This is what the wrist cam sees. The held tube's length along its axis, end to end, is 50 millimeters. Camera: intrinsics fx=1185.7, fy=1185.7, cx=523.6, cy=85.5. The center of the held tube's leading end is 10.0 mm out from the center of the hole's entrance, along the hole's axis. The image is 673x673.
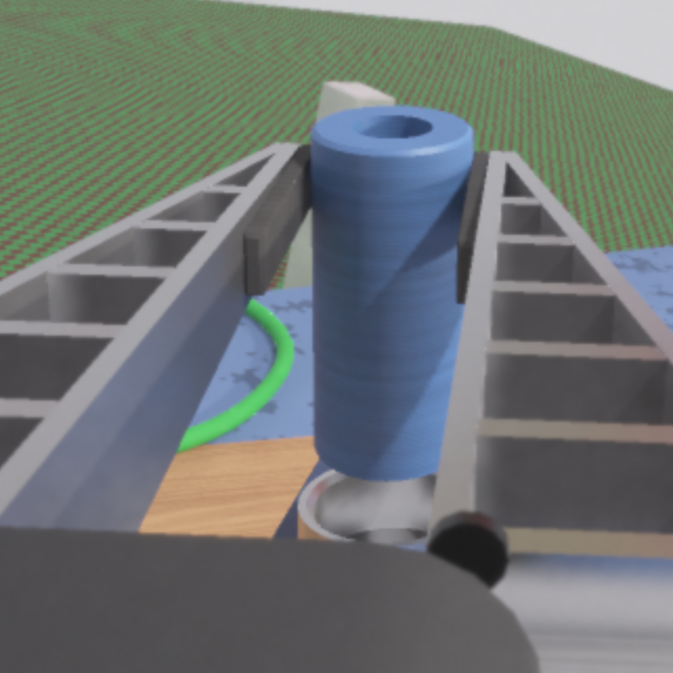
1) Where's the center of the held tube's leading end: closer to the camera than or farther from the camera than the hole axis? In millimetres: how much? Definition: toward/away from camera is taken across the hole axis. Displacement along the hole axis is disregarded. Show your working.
Tip at (389, 438), hole at (389, 499)
Gap along the axis ≈ 10.0 mm
Pushed straight in, it lands at (389, 498)
Its miss has a component of 0.1 px farther from the camera
Scale that way ≈ 3.16 px/mm
Offset = 0.1 / 3.16 = 0.0 mm
Answer: 0.0 mm

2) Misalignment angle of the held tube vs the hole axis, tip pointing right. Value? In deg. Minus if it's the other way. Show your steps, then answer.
Tip at (389, 438)
50 mm back along its center line: (392, 129)
If it were straight, that would be at (391, 120)
The difference has a component of 1.4 px right
At about 6.88 px/mm, that's 1.4 / 6.88 = 0.2 mm
Its tail end leans asin(0.2 / 50) = 0° that way
Answer: 0

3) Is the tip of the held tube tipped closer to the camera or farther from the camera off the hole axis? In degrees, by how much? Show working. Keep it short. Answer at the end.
If it were straight, the held tube would be seen about 65° from end-on
It's seen about 59° from end-on
Its tail end leans 65 - 59 = 6° closer to the camera, so its tip points farther from the camera
Answer: 6 degrees farther
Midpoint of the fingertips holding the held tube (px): (395, 173)
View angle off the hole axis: 62 degrees
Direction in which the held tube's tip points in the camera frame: [-0.04, 0.97, 0.26]
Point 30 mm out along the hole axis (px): (390, 314)
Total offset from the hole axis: 0.0 mm
